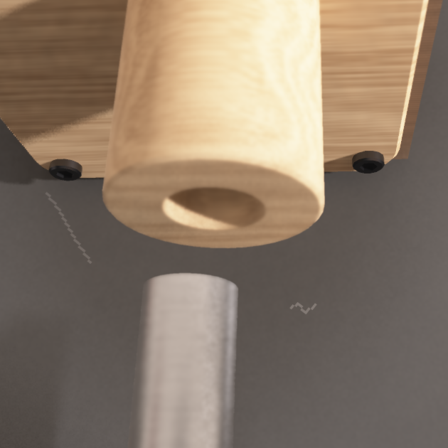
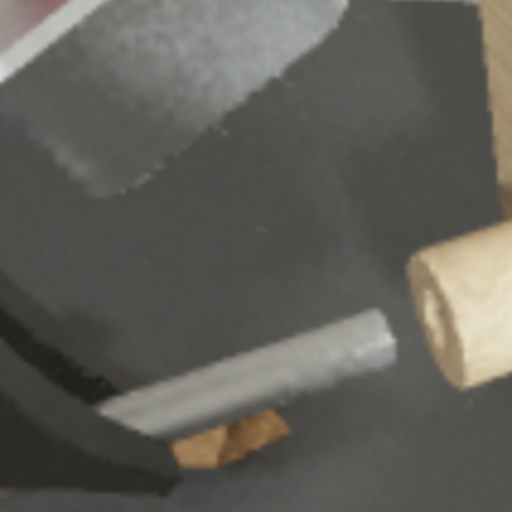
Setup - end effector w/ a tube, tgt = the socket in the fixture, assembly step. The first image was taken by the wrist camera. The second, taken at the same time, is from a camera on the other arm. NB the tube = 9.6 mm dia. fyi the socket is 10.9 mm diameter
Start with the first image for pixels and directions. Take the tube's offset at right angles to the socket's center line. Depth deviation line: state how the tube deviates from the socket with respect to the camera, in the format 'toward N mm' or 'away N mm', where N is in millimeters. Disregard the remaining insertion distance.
away 1.8 mm

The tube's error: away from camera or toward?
Away from the camera.

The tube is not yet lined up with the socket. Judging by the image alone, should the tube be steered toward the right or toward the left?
Toward the right
